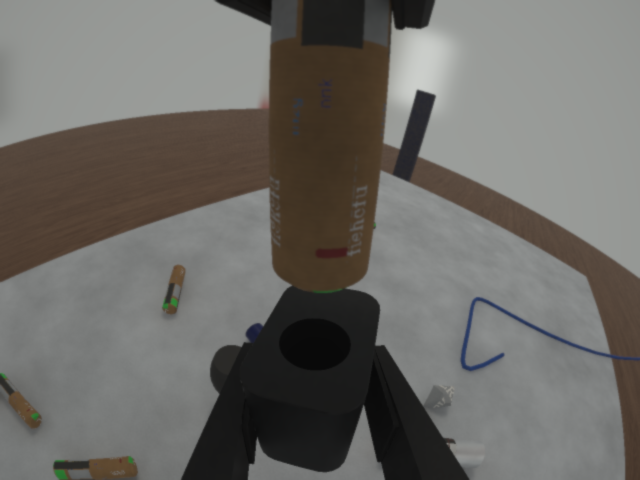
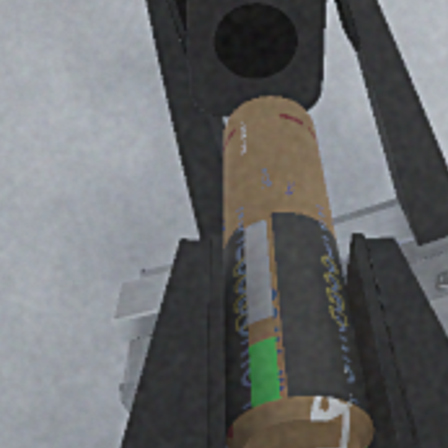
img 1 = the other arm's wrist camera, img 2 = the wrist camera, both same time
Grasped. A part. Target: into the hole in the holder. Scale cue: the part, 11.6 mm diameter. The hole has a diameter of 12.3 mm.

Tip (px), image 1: (319, 270)
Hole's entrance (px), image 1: (315, 342)
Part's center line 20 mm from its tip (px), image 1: (327, 98)
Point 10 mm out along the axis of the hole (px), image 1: (316, 297)
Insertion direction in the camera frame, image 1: [-0.04, 0.89, 0.46]
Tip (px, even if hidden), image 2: (269, 130)
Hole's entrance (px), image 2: (255, 41)
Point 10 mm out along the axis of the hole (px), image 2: (258, 73)
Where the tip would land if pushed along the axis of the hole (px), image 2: (263, 67)
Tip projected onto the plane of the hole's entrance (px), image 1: (315, 362)
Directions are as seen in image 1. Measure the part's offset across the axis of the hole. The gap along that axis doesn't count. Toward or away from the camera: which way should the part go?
Away from the camera
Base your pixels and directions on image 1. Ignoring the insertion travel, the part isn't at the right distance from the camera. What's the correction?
Move it farther from the camera.
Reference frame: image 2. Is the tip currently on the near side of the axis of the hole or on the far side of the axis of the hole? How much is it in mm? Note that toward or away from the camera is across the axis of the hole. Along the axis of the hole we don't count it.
4 mm to the far side
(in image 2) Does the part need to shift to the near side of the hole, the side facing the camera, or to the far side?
near
